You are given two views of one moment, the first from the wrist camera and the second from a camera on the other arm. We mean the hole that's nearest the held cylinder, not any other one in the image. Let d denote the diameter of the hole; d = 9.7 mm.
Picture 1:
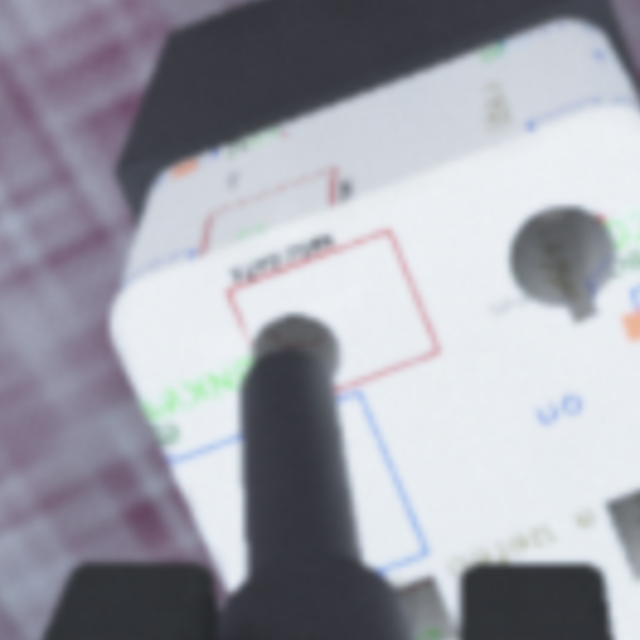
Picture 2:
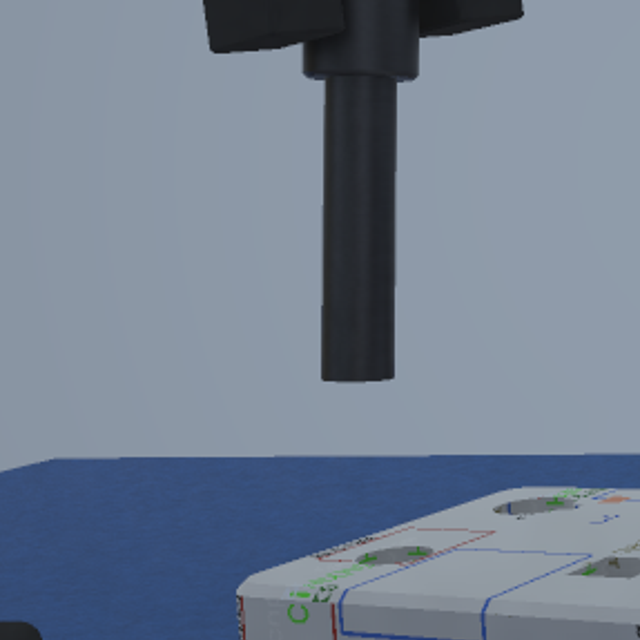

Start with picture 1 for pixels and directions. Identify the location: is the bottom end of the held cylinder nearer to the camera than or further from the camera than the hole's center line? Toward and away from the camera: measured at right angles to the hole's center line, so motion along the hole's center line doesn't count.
Nearer

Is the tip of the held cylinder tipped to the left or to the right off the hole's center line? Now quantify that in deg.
Left, 5°

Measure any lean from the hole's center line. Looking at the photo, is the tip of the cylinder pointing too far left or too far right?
It's pointing too far left.

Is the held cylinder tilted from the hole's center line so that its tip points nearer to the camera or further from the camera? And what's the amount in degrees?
Nearer, 1°

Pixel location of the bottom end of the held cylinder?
[287, 393]

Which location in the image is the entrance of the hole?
[295, 356]

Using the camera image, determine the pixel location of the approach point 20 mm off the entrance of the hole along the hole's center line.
[289, 447]

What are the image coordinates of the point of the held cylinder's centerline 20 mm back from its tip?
[298, 507]

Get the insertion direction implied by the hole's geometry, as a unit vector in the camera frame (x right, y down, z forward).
[-0.07, -0.27, 0.96]

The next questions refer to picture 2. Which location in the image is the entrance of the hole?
[394, 555]

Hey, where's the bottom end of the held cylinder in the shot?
[357, 378]

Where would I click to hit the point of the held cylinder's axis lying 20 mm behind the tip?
[359, 220]

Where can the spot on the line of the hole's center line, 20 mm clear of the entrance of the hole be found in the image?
[382, 394]

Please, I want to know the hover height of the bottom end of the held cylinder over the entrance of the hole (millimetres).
21.7 mm

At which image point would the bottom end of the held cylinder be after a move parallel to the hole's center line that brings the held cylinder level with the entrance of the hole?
[370, 549]

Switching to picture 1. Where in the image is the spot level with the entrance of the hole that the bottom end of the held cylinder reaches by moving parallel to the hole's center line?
[294, 301]
